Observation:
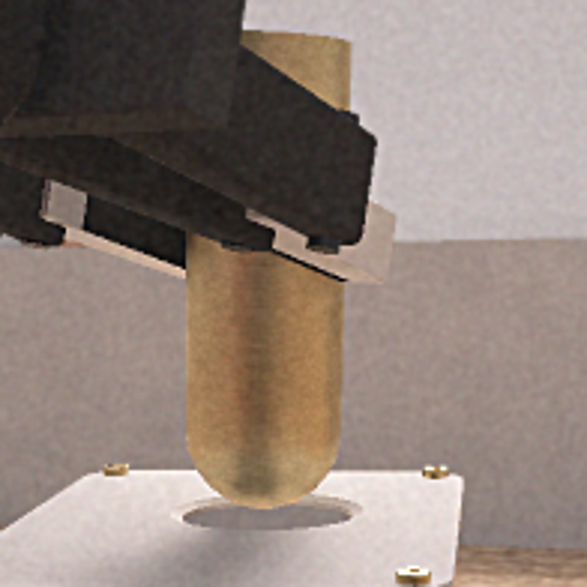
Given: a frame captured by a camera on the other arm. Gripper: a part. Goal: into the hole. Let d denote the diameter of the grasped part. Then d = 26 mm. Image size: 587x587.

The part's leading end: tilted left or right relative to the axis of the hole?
left
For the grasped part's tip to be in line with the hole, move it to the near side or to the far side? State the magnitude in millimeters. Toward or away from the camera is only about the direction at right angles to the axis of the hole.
Can't tell exactly from this view: somewhere between 5.0 mm to the far side and 17.0 mm to the far side. A closer look or another angle would help.
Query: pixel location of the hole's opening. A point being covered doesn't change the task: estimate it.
[267, 510]
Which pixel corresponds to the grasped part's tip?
[262, 505]
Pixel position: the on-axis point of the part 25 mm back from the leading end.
[264, 356]
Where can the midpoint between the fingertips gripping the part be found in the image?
[282, 247]
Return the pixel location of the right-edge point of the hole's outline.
[352, 509]
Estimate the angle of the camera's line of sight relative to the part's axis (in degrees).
79
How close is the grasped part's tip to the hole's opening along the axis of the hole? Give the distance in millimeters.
2.3 mm
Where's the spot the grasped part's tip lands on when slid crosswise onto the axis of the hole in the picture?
[267, 497]
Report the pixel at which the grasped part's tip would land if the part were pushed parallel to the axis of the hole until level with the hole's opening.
[262, 519]
